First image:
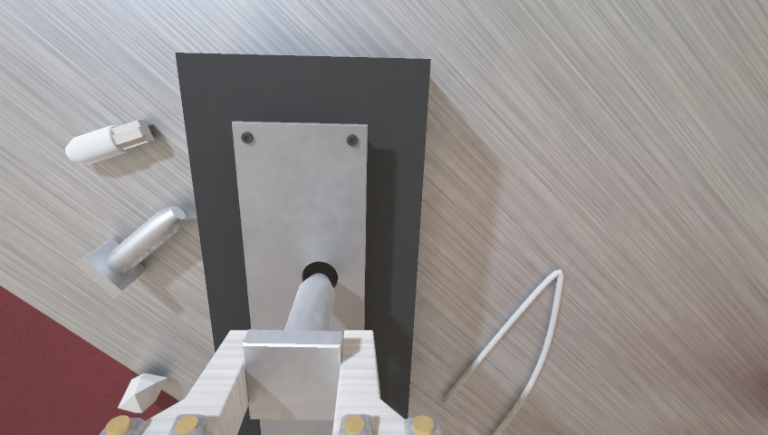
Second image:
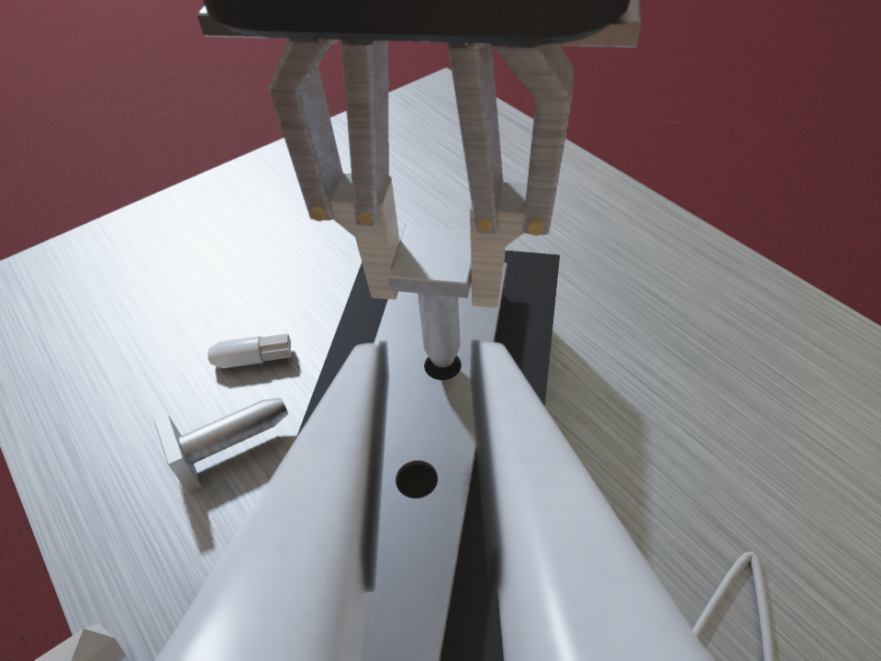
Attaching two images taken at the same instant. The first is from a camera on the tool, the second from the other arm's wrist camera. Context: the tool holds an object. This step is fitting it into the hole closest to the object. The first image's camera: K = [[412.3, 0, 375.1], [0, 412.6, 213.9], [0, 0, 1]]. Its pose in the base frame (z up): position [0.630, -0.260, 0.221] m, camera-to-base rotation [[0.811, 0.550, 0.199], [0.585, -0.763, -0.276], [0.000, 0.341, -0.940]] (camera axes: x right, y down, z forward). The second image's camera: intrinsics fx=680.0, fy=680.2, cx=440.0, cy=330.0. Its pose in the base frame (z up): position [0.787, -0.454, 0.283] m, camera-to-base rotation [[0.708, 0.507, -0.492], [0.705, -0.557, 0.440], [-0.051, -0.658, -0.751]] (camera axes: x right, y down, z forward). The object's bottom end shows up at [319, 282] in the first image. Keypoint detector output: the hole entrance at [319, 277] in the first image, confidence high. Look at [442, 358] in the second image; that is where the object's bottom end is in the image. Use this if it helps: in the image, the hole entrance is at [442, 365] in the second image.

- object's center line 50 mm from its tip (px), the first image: [297, 368]
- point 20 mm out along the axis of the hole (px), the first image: [313, 304]
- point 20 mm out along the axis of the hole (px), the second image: [440, 332]
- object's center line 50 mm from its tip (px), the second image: [435, 267]
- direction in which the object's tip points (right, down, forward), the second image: [0.05, 0.66, 0.75]
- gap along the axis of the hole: 4.2 mm
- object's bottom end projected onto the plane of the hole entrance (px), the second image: [443, 365]
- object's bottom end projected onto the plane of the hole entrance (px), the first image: [320, 277]
